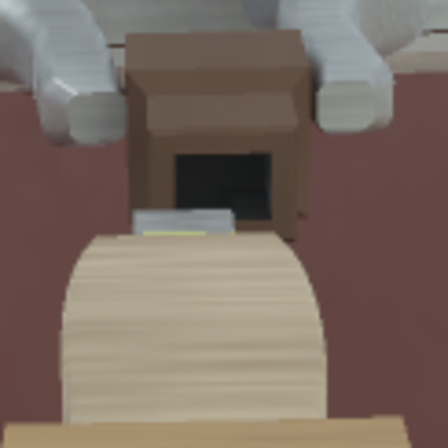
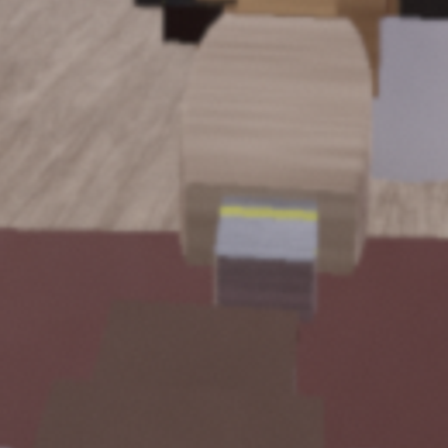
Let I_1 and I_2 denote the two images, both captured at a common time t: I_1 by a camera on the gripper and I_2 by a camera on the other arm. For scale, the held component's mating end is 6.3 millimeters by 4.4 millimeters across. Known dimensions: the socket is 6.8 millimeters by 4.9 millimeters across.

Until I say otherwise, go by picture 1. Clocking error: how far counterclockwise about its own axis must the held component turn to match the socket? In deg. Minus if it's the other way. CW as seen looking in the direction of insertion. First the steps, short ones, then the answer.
Across its tip, its midline runs from (135, 242) to (231, 240)
Matched to the socket, that would run from (135, 242) to (231, 240)
So it's rolled about 0°
=> 0
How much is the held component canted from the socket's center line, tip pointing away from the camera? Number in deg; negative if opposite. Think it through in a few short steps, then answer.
Tip at (183, 241)
30 mm back along its center line: (194, 416)
If it were straight, that would be at (194, 416)
The difference has a component of 0.0 px toward the camera
At about 17.1 px/mm, that's 0.0 / 17.1 = 0.0 mm
Its tail end leans asin(0.0 / 30) = 0° that way
=> 0
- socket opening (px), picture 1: (223, 187)
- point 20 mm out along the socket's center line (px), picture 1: (234, 283)
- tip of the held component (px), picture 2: (264, 288)
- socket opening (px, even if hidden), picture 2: (204, 369)
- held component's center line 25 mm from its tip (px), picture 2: (278, 123)
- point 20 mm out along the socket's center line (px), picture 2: (228, 204)
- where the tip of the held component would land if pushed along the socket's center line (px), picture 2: (256, 380)
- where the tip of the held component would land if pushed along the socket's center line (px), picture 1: (180, 195)
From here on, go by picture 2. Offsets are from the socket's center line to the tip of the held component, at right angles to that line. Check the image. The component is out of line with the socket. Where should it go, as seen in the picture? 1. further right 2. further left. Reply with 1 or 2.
2
